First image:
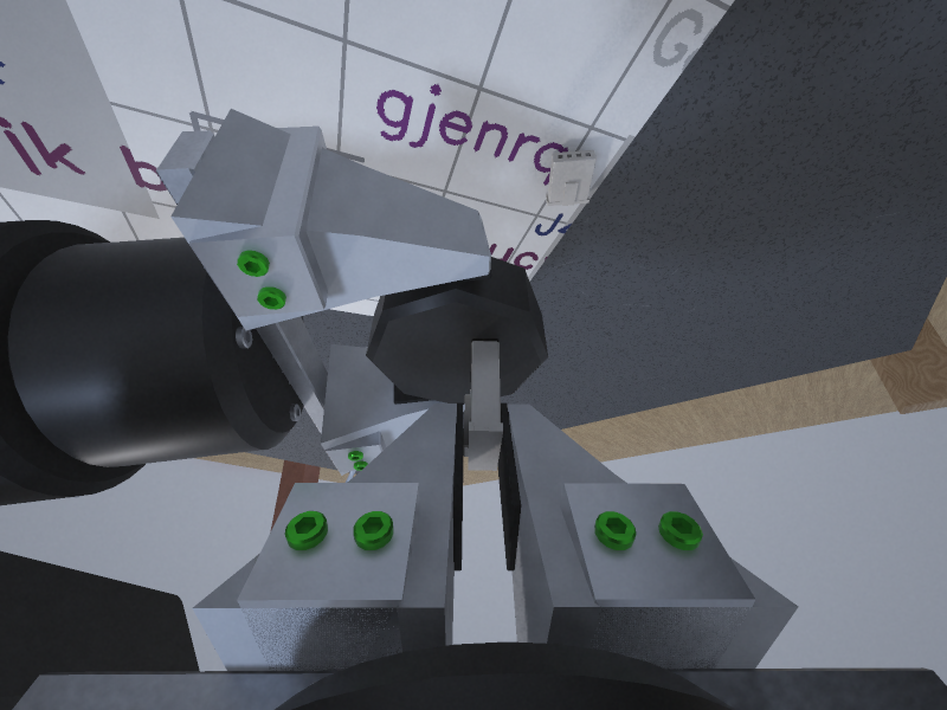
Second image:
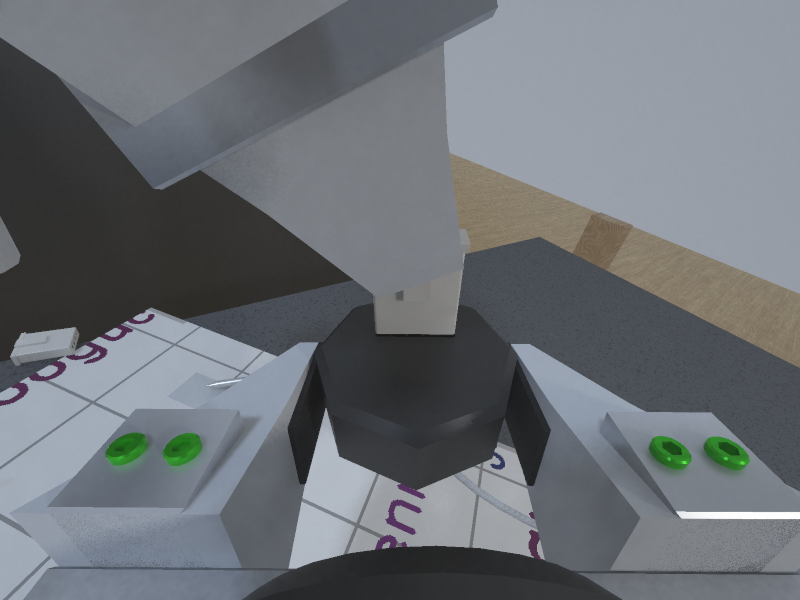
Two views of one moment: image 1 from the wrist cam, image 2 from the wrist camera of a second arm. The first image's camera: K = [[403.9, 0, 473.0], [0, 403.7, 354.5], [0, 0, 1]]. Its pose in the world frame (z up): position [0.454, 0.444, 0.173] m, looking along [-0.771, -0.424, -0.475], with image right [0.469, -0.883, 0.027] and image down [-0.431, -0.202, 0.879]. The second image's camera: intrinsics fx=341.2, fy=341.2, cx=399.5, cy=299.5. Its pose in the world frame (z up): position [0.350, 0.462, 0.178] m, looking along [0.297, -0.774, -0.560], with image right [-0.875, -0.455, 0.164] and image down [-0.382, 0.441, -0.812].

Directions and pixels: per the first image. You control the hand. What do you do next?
It's lined up and straight, so guide it straight in.
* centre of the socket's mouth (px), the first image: (483, 362)
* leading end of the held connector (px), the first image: (483, 364)
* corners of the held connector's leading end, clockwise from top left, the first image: (471, 340), (498, 340), (494, 384), (470, 384)
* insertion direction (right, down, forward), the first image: [0.00, -0.79, 0.61]
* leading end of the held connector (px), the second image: (414, 326)
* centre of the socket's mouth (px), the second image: (414, 327)
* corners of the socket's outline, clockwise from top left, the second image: (376, 318), (452, 319), (455, 337), (375, 336)
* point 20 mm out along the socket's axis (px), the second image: (417, 259)
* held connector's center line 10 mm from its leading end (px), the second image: (415, 294)
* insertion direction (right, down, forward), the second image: [0.00, 0.81, 0.59]
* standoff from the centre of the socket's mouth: 0.6 mm
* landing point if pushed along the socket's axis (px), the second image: (414, 327)
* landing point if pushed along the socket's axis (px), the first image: (483, 362)
